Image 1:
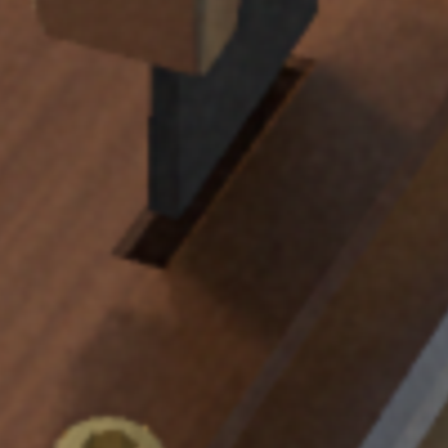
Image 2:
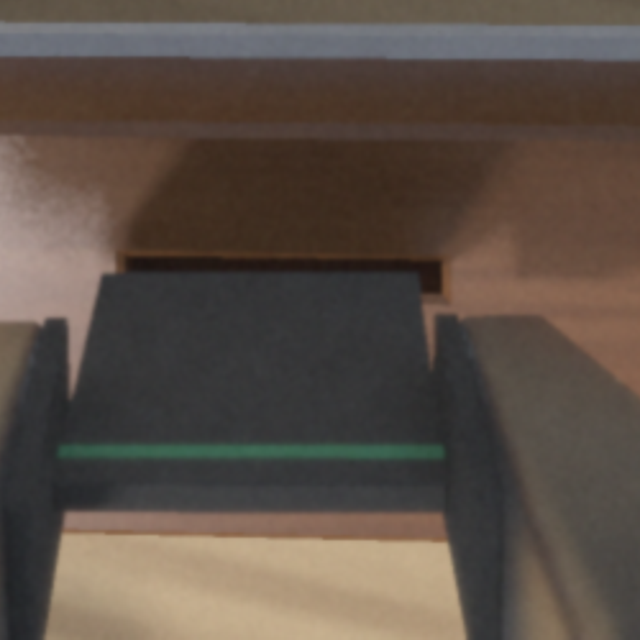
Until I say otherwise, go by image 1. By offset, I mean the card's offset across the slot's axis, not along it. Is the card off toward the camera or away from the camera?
away from the camera

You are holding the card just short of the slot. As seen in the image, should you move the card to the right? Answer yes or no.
No

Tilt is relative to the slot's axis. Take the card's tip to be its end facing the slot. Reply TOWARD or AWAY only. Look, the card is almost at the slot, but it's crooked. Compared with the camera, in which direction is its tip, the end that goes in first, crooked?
AWAY

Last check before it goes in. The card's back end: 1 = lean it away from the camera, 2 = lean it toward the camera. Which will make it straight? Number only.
1

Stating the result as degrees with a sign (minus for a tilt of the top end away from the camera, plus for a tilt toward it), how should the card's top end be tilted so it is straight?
-2°
